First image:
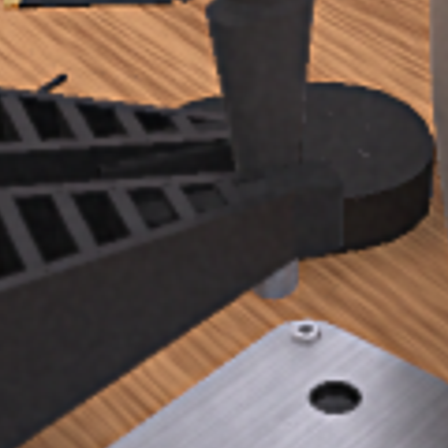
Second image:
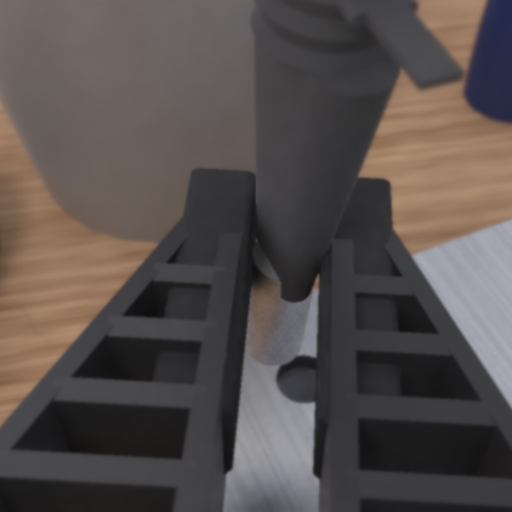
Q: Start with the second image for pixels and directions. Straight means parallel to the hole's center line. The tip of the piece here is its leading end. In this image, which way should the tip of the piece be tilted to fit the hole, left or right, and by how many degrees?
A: Right, 4 degrees
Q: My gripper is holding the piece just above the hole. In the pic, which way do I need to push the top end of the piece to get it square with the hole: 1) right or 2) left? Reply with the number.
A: 2
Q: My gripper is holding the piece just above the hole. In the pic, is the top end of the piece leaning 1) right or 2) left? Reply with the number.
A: 1
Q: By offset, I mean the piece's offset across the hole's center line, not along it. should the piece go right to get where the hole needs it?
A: yes
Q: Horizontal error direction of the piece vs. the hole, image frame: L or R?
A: L
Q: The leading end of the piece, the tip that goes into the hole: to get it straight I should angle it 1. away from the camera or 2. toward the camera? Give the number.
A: 2
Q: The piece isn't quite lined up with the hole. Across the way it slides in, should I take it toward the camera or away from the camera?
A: away
